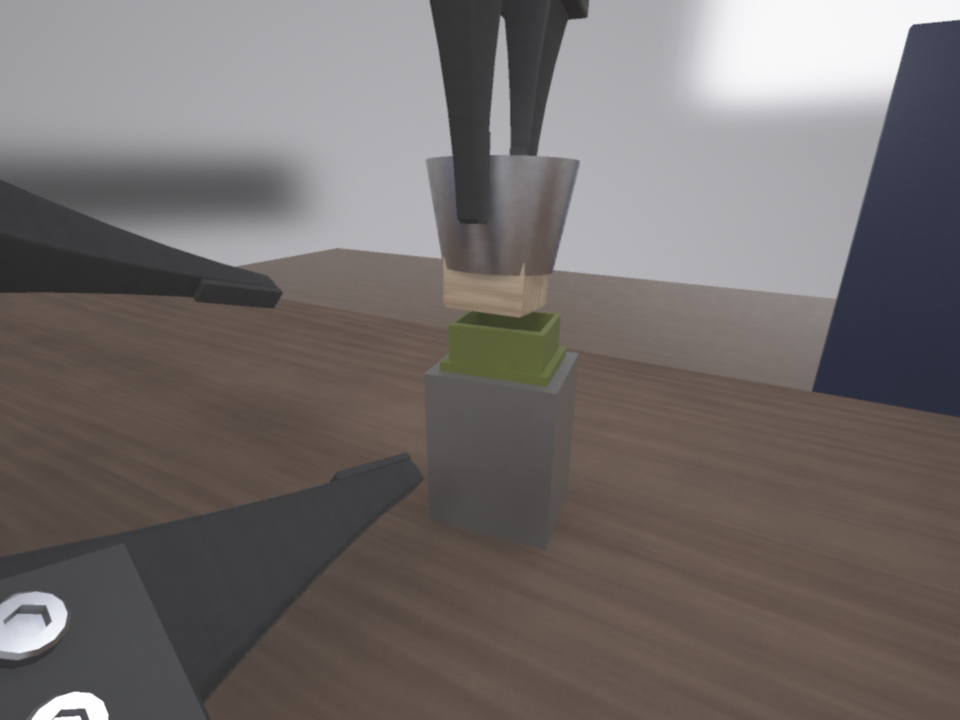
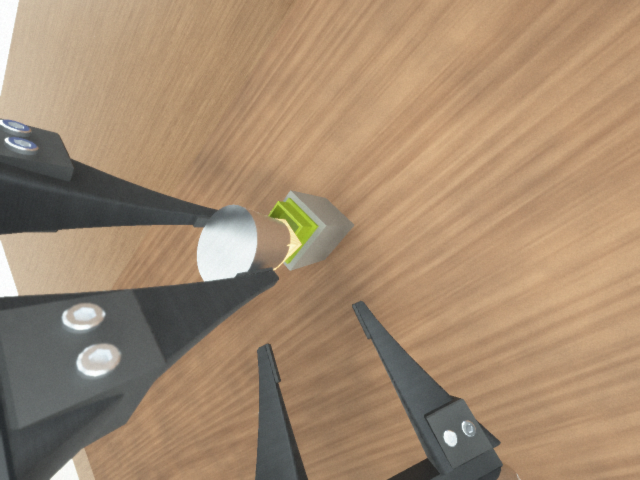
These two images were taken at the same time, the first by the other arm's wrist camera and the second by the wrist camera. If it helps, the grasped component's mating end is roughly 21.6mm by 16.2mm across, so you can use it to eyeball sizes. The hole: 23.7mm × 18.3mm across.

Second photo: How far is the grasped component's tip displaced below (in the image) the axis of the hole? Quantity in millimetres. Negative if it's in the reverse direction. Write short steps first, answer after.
Tip at [281, 245], hole at [276, 231]
Gap along the axis ≈ 5.7 mm
Pushed straight in, it lands at [287, 244]
Its miss has a component of 13.4 px down in the image
Scale that way ≈ 1.83 px/mm
Offset = 13.4 / 1.83 = 7.3 mm
So: 7.3
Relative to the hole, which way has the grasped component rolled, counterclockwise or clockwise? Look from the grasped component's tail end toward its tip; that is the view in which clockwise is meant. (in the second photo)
clockwise
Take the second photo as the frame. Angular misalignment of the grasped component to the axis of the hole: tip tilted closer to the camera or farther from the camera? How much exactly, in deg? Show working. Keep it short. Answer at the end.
If it were straight, the grasped component would be seen about 36° from end-on
It's seen about 39° from end-on
Its tail end leans 39 - 36 = 3° farther from the camera, so its tip points closer to the camera
So: 3° closer
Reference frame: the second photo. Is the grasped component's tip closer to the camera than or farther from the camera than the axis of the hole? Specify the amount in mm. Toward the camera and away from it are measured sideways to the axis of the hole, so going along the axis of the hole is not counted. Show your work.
The second photo: tip at [281, 245], hole at [276, 231]
The first photo: tip at [495, 307], hole at [506, 318]
Let g be the gap along the axis, d the offset away from the second photo's camera, and s the offset downward in the second photo
s ≈ 7.3 mm
In the second photo it looks -2.1 mm out along the axis: 0.6 g + 0.8 d - 0.04 s = -2.1
In the first photo it looks 2.8 mm out along the axis: 0.96 g + 0.24 d - 0.14 s = 2.8
Solving: g = 5.6 mm, d = -6.5 mm
So: 6.5 mm closer
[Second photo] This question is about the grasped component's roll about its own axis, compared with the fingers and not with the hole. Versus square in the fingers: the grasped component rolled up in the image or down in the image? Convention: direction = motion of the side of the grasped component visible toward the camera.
down
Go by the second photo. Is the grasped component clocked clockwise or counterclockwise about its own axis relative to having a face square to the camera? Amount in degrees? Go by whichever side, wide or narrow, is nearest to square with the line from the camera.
36° counterclockwise
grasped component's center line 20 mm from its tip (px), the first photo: [498, 227]
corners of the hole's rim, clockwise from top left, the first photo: [454, 322], [478, 306], [555, 314], [540, 332]
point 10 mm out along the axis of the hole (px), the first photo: [507, 283]
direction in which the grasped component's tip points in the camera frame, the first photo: [-0.03, 0.95, 0.30]
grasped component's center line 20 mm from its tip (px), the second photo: [253, 246]
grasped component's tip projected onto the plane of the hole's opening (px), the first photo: [495, 328]
